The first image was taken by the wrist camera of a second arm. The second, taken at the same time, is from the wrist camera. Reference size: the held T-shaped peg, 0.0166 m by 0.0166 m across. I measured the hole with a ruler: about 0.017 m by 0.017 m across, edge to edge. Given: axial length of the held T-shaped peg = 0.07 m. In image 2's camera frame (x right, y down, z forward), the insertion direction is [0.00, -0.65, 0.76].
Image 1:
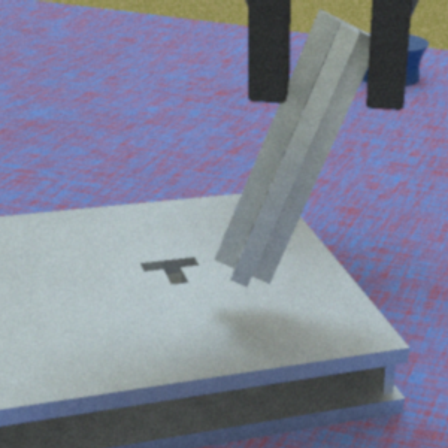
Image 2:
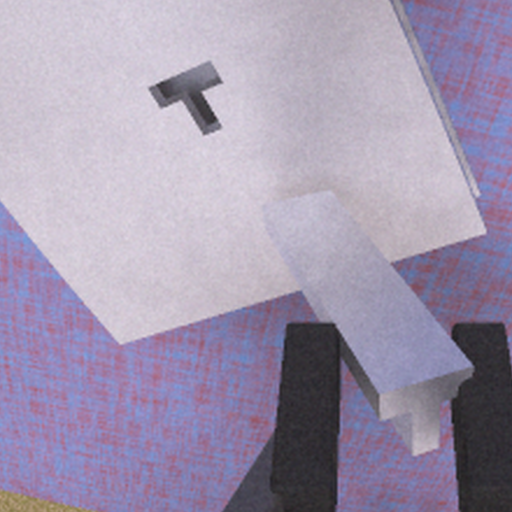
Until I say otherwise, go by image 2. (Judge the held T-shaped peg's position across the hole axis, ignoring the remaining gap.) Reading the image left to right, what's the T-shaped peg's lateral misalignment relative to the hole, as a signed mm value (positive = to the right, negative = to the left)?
+30.0 mm
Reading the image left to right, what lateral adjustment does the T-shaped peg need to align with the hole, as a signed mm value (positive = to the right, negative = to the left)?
-30.0 mm
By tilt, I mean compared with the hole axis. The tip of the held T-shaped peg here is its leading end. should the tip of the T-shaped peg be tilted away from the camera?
no
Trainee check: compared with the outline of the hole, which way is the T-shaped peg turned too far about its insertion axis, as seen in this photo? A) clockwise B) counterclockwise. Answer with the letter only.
A
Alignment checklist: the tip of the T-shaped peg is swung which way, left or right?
left
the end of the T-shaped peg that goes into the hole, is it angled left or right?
left
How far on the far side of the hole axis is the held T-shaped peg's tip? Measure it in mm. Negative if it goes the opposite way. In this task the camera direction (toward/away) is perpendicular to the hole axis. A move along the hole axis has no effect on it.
18.9
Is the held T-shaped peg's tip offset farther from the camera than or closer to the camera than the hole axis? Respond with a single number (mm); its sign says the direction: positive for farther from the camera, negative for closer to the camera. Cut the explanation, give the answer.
18.9
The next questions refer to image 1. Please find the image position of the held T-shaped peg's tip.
(241, 274)
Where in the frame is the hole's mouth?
(173, 271)
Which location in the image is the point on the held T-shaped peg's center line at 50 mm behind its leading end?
(316, 101)
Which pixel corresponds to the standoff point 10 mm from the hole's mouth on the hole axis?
(172, 240)
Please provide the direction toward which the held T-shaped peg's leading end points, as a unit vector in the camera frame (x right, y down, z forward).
[-0.42, 0.81, 0.40]
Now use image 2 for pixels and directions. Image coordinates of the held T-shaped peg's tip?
(299, 228)
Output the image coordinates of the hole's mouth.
(196, 103)
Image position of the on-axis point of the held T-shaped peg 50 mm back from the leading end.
(381, 350)
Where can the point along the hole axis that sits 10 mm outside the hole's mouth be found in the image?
(187, 126)
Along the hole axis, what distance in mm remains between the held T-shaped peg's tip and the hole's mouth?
13.1 mm
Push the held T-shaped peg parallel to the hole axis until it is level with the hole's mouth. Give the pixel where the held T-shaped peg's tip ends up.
(303, 195)
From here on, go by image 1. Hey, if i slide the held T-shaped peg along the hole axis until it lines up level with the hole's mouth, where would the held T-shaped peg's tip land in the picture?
(241, 317)
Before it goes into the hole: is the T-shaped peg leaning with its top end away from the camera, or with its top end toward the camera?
away
